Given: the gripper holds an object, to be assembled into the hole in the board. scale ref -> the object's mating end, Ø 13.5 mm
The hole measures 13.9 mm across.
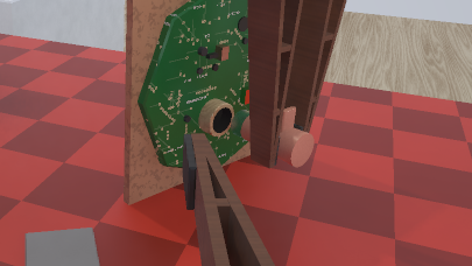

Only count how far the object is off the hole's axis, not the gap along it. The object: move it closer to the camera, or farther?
Closer
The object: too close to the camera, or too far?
Too far
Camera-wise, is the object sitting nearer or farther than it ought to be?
farther
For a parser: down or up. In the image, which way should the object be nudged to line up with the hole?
down
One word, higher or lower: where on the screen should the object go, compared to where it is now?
lower
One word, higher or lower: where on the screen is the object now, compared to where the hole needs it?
higher
